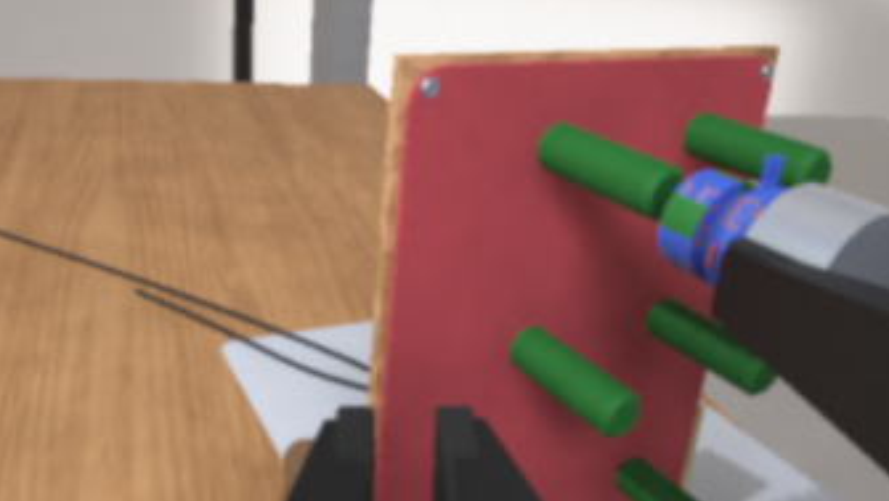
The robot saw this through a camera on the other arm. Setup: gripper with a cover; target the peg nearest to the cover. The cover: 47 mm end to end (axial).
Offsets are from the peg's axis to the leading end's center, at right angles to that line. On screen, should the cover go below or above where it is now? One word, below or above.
above
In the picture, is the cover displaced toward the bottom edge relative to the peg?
Yes
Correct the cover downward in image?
No
